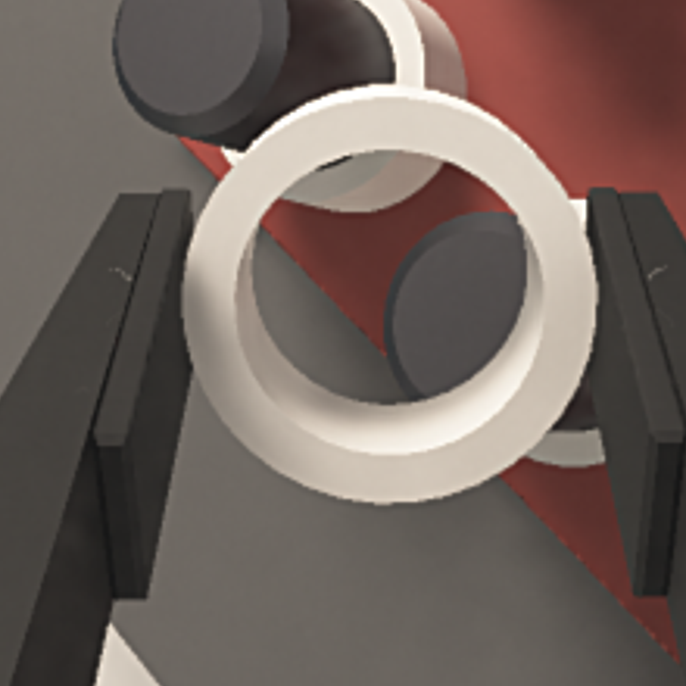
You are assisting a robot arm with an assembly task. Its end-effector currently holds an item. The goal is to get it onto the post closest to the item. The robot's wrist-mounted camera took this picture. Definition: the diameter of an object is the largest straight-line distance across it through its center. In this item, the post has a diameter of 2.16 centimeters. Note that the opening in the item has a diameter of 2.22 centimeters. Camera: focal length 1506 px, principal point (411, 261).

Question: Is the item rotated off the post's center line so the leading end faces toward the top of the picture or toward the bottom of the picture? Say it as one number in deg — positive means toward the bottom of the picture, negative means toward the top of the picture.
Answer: -11
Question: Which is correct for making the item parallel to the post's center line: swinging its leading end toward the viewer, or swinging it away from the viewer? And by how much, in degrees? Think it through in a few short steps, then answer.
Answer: Leading end at (389, 271)
10 mm back along its center line: (389, 295)
If it were straight, that would be at (333, 262)
The difference has a component of 52.8 px toward the viewer
At about 12.2 px/mm, that's 52.8 / 12.2 = 4.3 mm
Its back end leans asin(4.3 / 10) = 25° that way, so its leading end points away from the viewer
Answer: 25 degrees toward
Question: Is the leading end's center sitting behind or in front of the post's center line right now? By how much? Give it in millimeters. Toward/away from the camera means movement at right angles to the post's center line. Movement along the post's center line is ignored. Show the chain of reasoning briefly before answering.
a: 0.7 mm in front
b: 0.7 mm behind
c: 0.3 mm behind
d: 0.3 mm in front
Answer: Leading end at (389, 271), post at (478, 323)
Gap along the axis ≈ 22.6 mm
Pushed straight on, it lands at (490, 286)
Its miss has a component of 7.2 px toward the viewer
Scale that way ≈ 9.95 px/mm
Offset = 7.2 / 9.95 = 0.7 mm
Answer: a
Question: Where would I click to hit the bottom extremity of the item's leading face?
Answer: (366, 447)
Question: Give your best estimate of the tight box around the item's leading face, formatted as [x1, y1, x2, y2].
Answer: [205, 87, 572, 447]
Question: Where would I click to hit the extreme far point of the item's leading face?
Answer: (205, 265)
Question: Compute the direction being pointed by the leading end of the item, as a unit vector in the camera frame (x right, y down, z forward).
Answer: [-0.01, -0.17, 0.98]
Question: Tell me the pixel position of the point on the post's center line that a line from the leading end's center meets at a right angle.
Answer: (376, 313)
